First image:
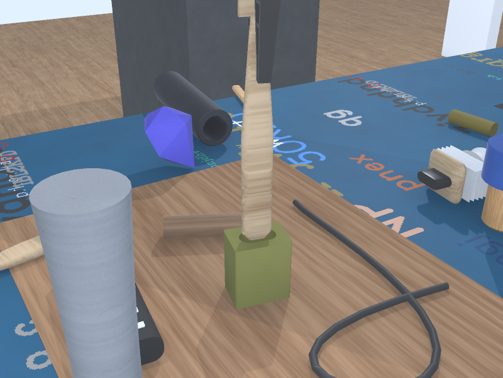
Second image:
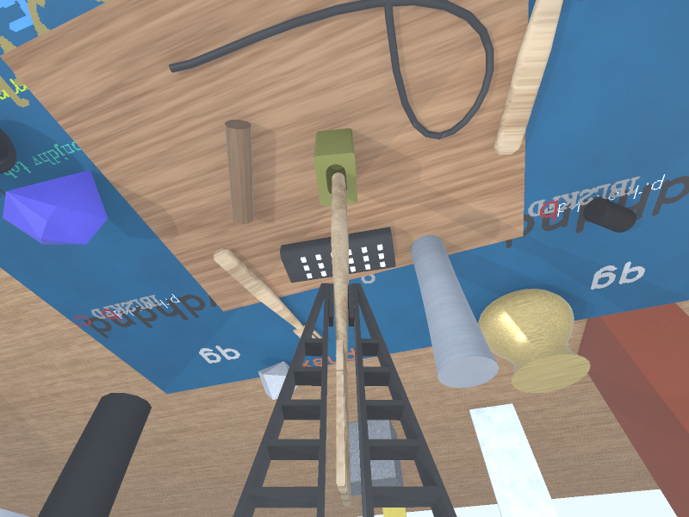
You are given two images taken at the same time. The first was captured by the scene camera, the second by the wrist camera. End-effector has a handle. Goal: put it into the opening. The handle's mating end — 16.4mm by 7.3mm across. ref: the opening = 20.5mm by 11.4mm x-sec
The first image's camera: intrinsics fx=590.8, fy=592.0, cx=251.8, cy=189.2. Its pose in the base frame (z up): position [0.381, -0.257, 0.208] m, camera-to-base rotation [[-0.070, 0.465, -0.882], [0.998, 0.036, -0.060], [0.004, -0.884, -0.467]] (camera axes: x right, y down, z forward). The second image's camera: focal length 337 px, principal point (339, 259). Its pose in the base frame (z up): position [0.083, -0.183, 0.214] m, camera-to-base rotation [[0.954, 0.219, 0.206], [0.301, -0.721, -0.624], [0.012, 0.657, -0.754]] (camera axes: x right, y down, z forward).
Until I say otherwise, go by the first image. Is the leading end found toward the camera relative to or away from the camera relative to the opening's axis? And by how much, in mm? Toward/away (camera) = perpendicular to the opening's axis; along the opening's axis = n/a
Toward, 1.6 mm

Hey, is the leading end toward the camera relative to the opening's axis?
Yes

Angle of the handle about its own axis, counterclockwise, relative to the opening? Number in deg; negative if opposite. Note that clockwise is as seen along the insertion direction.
0.0

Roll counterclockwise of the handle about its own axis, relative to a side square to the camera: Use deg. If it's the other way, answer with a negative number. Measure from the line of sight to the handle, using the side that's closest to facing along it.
19.3

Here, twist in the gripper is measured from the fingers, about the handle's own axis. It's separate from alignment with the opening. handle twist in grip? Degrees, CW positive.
-6.6°

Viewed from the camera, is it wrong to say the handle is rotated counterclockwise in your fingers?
No
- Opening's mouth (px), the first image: (257, 235)
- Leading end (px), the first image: (256, 237)
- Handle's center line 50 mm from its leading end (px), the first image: (257, 151)
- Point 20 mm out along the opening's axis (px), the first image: (257, 203)
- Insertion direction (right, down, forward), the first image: [0.00, 0.88, 0.47]
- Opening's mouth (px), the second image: (336, 180)
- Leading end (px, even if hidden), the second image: (339, 182)
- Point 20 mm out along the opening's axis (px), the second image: (336, 198)
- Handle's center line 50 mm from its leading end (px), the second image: (339, 234)
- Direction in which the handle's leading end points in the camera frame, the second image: [-0.01, -0.66, 0.75]
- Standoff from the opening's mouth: 0.2 mm
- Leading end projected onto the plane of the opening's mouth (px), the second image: (339, 182)
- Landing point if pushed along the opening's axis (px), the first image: (256, 237)
